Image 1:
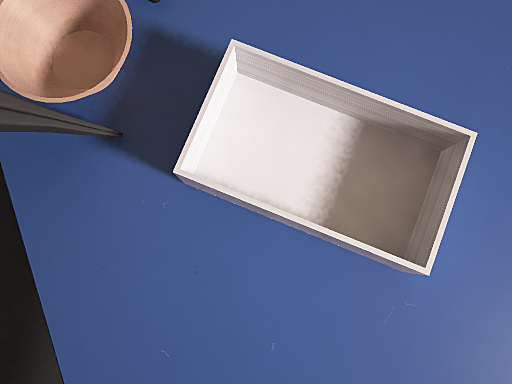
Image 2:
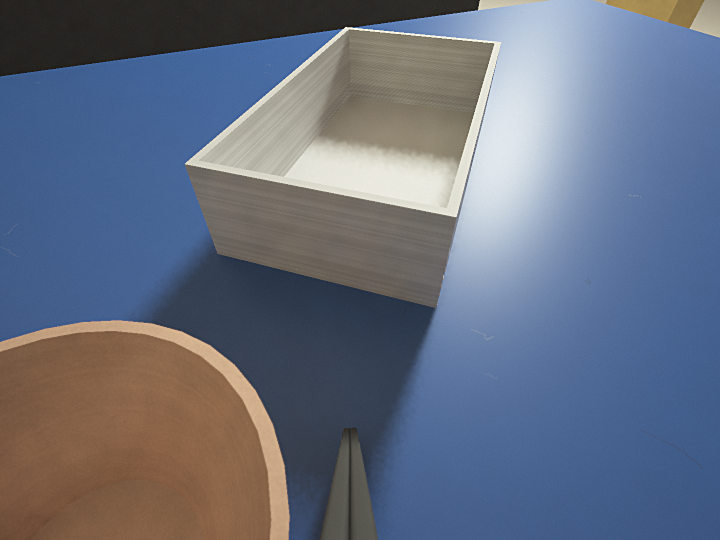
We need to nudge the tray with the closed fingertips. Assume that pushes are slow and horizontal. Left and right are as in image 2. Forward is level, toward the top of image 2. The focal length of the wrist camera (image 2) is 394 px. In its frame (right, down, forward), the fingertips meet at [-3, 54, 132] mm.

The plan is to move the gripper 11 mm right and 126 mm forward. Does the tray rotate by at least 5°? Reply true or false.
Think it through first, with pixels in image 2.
The push goes from [350, 432] to [374, 202].
In image 2, it goes mostly up.
The center of mass is at [379, 144]. Projected to the push's height, it's at [378, 164].
The push's line passes through the center of mass.
Pushing up, through the center of mass, slides it with almost no turn.
Answer: false

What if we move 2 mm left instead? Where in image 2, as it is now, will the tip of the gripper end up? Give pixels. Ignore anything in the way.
[344, 432]
